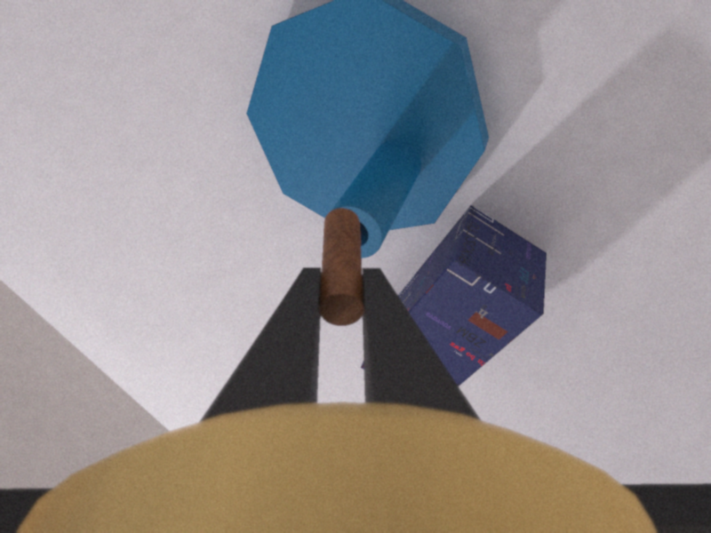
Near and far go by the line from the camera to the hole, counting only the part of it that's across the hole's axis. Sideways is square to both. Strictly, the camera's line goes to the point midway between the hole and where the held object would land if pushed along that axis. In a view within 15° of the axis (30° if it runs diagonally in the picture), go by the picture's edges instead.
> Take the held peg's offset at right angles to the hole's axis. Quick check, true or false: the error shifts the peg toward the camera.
True
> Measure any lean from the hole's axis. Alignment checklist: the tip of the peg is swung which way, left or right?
left
